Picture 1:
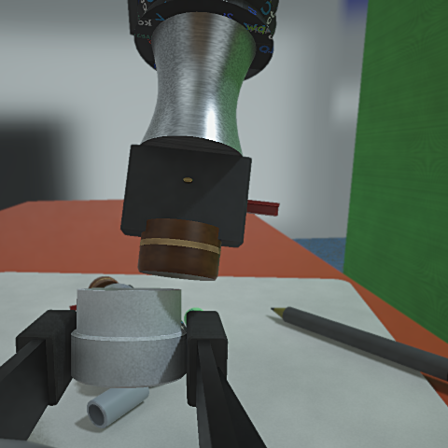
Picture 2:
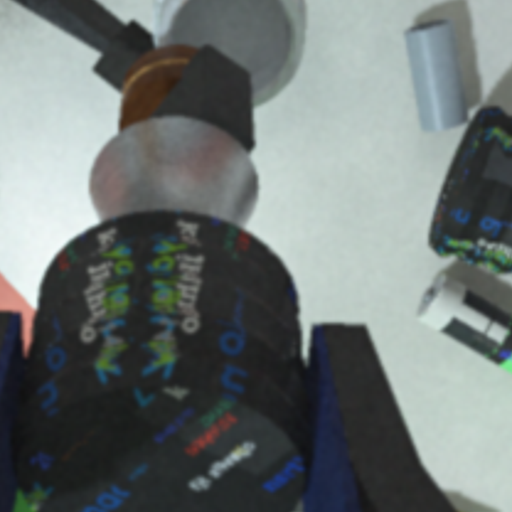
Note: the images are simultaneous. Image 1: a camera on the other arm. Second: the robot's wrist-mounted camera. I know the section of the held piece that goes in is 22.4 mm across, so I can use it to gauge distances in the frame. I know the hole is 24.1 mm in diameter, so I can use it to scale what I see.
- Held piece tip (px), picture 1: (177, 276)
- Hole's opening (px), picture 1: (129, 289)
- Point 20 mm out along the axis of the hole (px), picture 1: (130, 218)
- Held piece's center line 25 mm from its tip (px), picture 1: (187, 187)
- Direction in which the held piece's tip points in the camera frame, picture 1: [-0.11, 0.99, -0.06]
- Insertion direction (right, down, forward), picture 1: [-0.01, 1.00, 0.01]
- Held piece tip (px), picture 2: (178, 93)
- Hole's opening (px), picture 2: (230, 43)
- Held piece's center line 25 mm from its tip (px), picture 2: (174, 163)
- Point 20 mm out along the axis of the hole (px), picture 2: (234, 82)
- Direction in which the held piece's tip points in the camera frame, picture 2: [0.03, -0.68, 0.73]
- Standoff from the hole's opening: 4 mm
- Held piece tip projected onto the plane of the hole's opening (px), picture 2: (178, 85)
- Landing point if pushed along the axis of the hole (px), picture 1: (177, 289)
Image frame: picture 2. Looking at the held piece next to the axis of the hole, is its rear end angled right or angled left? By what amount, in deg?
Left, 1°
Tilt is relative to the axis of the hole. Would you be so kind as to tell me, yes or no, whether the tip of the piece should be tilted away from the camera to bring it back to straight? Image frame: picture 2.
Yes
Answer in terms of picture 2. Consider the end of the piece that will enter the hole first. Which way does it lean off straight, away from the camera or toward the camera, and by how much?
Toward the camera, 7°
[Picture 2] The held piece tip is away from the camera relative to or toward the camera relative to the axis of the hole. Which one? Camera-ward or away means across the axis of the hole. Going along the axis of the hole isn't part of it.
Away
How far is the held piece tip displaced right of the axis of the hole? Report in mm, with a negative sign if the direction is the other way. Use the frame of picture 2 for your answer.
-11
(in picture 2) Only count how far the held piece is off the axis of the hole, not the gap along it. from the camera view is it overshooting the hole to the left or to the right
to the left
